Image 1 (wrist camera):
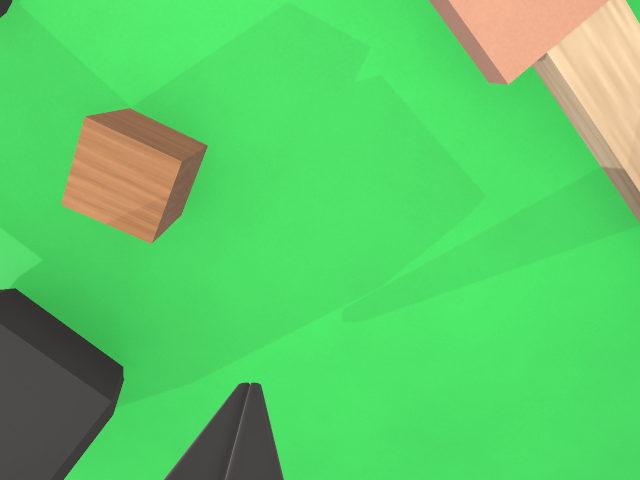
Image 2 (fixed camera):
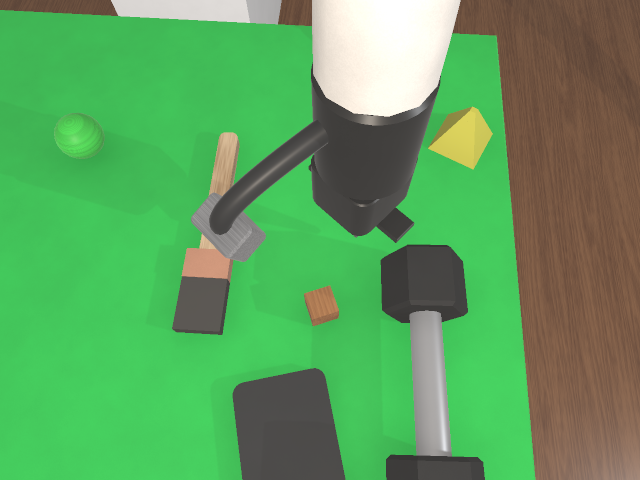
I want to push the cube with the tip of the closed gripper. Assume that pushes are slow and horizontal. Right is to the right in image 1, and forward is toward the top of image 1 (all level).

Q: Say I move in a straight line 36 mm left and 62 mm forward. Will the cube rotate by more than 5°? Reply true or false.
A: true

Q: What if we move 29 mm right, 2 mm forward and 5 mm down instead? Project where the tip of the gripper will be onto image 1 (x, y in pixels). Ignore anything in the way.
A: (347, 372)

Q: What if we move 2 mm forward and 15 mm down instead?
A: (257, 353)
